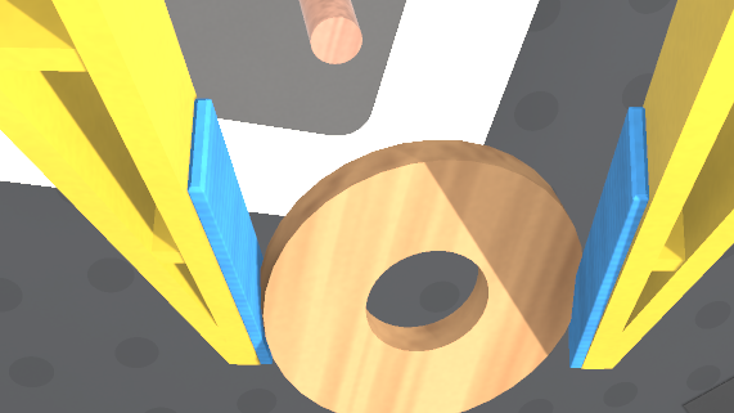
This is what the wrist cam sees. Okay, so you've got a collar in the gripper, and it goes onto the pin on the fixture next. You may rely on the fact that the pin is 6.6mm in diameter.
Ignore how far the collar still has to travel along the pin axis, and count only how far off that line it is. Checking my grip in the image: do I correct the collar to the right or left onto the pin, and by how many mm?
Left, 1.2 mm

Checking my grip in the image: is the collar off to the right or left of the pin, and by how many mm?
Right, 1.2 mm

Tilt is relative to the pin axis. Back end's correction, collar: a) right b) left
b

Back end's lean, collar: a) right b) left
a

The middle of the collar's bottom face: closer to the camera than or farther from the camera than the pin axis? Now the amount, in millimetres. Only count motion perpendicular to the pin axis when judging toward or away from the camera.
Farther, 1.4 mm

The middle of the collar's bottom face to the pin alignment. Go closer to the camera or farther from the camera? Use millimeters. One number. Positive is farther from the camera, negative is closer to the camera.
-1.4

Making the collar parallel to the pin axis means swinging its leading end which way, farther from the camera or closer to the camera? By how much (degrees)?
Closer, 3°
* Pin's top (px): (336,40)
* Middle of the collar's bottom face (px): (418,278)
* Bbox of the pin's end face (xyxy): [310, 17, 362, 64]
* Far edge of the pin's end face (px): (343,62)
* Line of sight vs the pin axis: 31°
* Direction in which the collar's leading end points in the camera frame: [-0.25, -0.65, 0.72]
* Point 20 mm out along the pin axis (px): (362,128)
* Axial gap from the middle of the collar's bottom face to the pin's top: 46.0 mm
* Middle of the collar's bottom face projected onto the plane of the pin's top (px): (348,47)
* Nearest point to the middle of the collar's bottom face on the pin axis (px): (404,272)
